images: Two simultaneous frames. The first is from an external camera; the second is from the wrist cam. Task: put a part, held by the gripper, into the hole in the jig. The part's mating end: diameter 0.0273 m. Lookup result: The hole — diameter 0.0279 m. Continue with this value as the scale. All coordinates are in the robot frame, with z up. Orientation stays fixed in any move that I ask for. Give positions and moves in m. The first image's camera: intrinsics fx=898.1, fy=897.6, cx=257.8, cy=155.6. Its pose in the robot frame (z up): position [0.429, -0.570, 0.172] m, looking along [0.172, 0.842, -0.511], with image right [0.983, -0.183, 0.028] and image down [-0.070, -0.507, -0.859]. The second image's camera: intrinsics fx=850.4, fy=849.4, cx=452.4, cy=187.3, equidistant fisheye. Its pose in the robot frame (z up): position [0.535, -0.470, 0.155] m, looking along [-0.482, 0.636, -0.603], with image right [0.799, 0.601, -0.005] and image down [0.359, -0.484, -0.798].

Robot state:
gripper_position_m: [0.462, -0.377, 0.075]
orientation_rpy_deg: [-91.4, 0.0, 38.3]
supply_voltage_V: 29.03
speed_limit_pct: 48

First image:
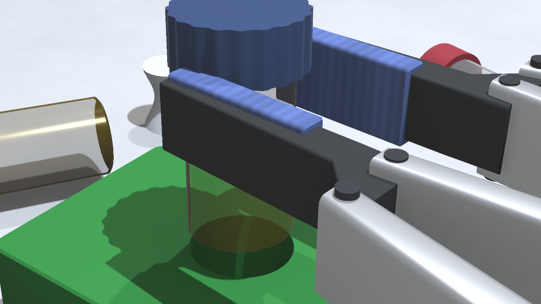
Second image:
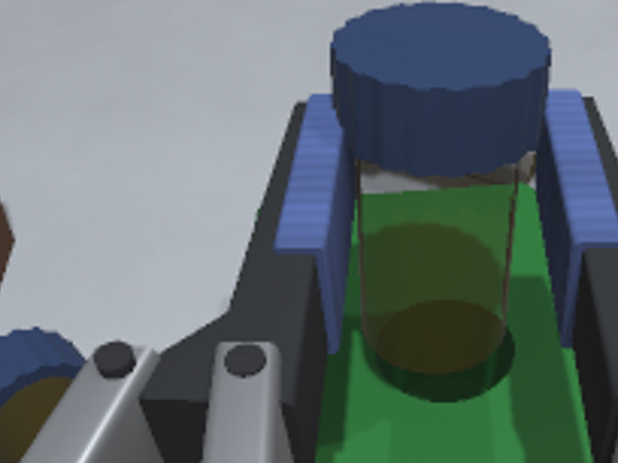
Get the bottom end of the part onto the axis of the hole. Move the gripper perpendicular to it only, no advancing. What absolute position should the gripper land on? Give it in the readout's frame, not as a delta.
[0.463, -0.375, 0.075]
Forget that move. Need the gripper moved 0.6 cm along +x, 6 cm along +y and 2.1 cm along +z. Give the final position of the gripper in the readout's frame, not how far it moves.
[0.468, -0.317, 0.096]
